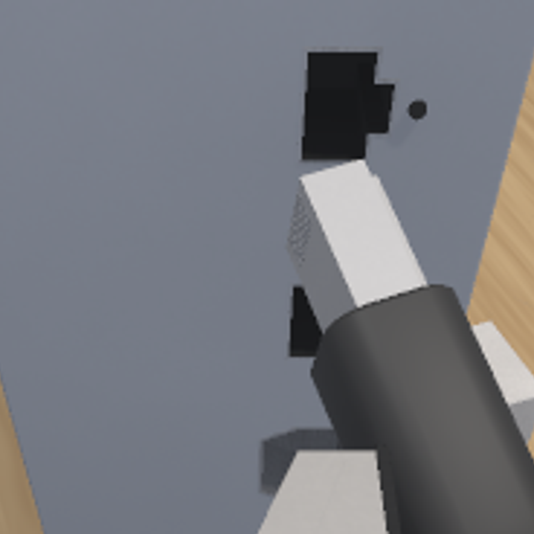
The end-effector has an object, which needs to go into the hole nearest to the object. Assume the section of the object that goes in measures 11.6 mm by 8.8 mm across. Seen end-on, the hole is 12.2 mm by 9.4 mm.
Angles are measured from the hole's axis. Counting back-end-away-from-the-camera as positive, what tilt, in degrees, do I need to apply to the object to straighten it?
-24.8 degrees

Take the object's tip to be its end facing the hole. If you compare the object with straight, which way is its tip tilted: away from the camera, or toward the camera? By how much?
Toward the camera, 24.8 degrees

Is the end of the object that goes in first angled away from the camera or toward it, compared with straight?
toward

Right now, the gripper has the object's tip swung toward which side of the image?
Left

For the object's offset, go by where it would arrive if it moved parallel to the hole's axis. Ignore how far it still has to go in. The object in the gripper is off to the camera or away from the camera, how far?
Away from the camera, 2.0 mm.

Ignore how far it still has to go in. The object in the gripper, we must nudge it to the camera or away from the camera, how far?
To the camera, 2.0 mm.

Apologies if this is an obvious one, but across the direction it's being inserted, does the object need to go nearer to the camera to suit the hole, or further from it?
nearer

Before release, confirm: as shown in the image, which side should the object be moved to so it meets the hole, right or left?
Right

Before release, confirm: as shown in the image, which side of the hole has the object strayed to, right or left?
Left
